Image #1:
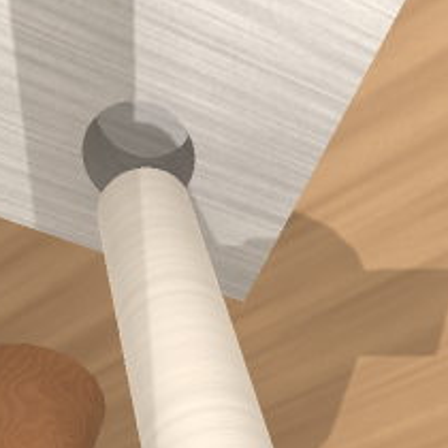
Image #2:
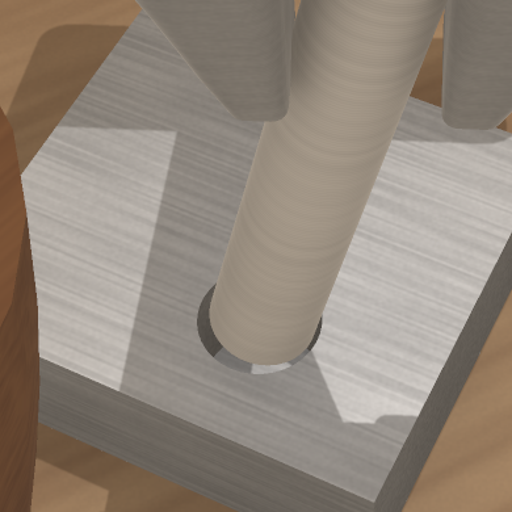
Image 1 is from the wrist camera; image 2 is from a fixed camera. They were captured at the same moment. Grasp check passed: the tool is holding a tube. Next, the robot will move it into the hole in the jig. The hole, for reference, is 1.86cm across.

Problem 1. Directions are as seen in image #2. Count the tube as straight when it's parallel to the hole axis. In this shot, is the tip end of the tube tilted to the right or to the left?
It's tilted to the left.
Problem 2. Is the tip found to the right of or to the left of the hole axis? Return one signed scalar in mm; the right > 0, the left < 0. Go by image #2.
0
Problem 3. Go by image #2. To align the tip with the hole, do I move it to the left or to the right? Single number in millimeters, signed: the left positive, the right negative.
0
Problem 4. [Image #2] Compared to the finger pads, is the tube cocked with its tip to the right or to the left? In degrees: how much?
left, 12°
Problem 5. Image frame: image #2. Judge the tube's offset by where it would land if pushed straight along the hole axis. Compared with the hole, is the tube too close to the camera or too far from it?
Too close
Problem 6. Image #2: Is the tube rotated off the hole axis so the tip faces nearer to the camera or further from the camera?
further
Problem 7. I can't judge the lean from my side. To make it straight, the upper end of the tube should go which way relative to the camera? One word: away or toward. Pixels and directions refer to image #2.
away
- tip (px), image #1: x=144, y=212
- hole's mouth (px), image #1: x=138, y=157
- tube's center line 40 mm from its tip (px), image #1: x=188, y=380
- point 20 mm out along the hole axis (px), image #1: x=129, y=223
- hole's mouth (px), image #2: x=259, y=319
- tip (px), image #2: x=262, y=317
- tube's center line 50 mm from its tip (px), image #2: x=333, y=115
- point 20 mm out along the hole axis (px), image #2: x=255, y=242
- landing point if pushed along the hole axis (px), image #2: x=264, y=348
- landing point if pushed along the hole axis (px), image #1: x=147, y=185
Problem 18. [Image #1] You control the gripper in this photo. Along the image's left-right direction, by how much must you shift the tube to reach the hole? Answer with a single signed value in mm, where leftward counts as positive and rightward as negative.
+2 mm
